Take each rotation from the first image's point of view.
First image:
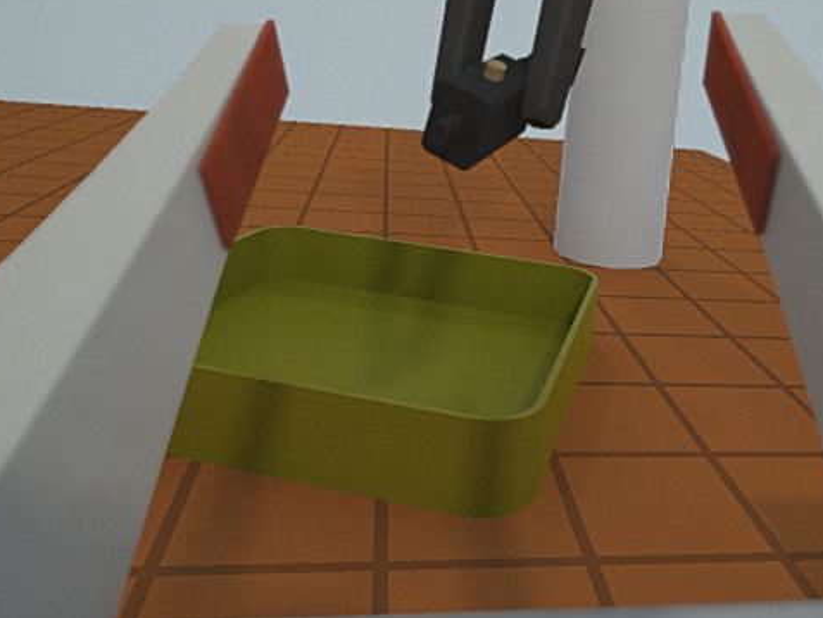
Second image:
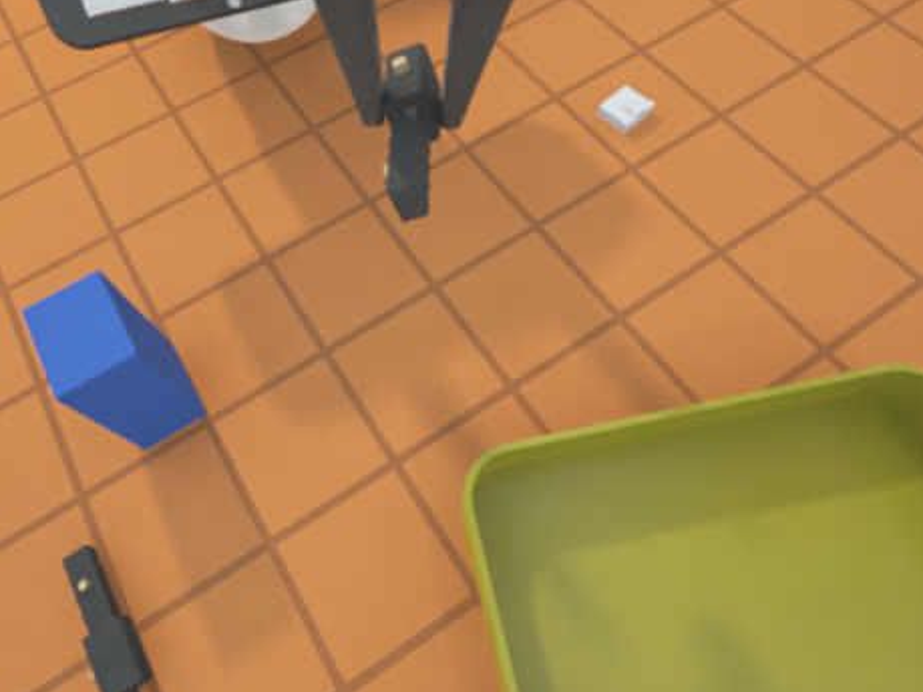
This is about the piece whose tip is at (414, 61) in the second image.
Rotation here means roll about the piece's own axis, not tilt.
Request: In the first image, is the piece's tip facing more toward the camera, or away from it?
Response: toward
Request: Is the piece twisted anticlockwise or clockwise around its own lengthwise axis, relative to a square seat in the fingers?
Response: clockwise
